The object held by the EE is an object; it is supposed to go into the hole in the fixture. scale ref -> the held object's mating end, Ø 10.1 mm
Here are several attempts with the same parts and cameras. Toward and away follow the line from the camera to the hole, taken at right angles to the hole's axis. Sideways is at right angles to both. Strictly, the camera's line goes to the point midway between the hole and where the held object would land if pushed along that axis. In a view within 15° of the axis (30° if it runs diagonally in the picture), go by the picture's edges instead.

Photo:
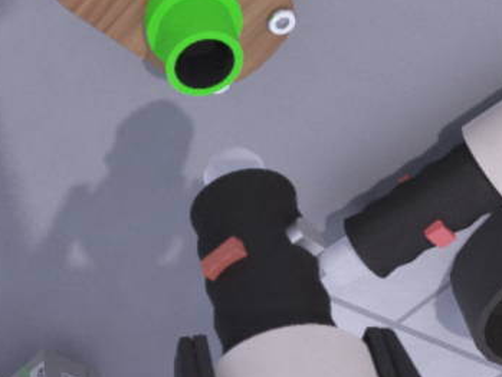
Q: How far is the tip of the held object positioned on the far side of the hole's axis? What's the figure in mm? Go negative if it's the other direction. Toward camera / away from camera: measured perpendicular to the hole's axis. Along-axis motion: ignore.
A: 0.0
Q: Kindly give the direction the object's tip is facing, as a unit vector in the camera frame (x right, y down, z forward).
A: [-0.07, -0.78, 0.62]

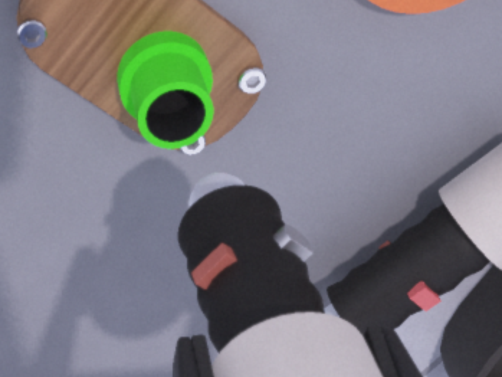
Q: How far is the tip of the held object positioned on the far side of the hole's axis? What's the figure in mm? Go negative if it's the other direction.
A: +2.4
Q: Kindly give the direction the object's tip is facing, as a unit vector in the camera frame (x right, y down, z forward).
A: [-0.11, -0.68, 0.72]

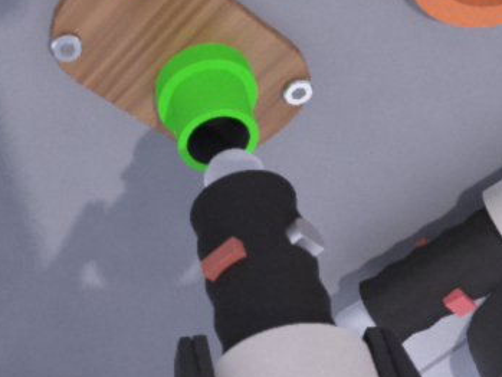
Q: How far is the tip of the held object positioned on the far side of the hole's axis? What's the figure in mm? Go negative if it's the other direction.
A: -3.1
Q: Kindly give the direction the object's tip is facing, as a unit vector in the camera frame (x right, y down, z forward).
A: [-0.07, -0.77, 0.63]

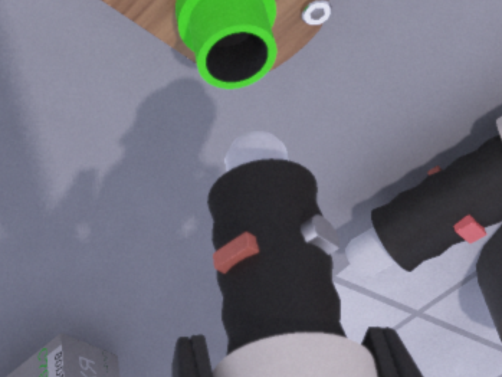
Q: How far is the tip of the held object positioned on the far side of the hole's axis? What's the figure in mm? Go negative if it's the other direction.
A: -1.2
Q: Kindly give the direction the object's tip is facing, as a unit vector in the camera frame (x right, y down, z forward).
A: [-0.01, -0.84, 0.55]

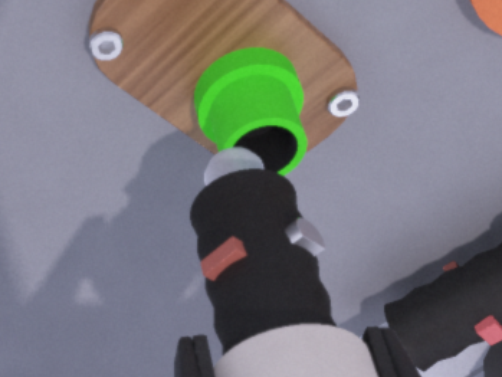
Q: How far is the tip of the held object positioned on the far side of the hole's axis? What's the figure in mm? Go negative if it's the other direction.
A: +0.6
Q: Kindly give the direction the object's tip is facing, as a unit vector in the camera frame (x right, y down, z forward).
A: [-0.07, -0.78, 0.62]
